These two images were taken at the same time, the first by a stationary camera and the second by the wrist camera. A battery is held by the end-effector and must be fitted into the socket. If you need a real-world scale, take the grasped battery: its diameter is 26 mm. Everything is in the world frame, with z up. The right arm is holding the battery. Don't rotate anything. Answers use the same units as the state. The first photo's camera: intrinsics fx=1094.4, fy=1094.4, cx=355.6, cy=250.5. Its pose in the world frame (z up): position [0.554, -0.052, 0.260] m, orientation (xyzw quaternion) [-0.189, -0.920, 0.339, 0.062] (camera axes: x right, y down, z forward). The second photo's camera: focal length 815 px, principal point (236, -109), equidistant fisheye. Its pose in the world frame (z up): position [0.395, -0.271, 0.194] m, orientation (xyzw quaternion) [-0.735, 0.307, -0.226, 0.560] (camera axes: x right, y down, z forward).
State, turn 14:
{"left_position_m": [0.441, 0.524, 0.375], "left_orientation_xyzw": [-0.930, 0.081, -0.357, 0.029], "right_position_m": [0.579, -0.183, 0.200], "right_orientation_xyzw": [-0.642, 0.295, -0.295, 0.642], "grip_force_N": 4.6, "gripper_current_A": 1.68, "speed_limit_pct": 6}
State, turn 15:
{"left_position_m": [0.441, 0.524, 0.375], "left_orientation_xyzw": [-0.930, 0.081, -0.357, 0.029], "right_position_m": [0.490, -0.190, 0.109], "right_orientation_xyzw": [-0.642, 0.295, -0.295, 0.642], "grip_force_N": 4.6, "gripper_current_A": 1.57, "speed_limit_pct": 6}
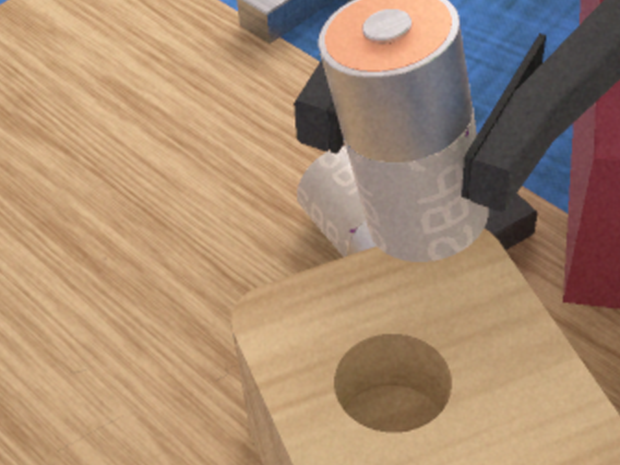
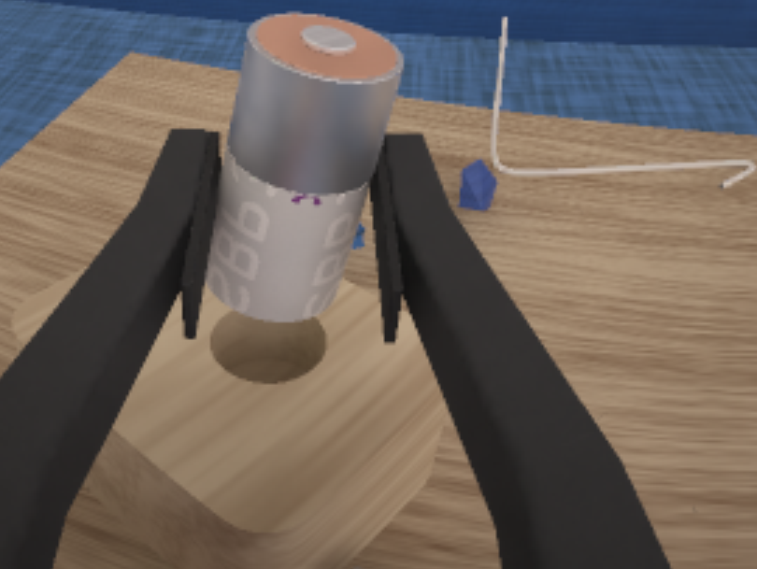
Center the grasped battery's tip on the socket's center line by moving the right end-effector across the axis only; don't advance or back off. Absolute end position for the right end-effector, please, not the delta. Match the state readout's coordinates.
[0.503, -0.178, 0.109]
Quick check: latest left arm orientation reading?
[-0.930, 0.081, -0.357, 0.029]
